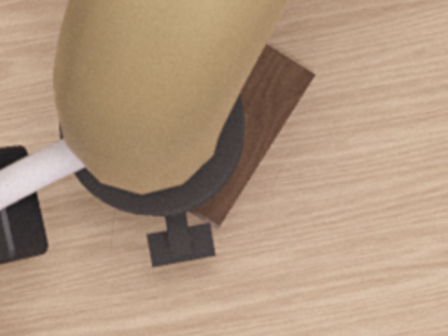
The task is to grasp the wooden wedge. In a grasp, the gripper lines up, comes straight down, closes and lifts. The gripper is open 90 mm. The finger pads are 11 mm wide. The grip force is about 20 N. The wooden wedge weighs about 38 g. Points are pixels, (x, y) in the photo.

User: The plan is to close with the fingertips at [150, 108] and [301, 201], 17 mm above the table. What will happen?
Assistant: It's held firmly, and lifts cleanly.
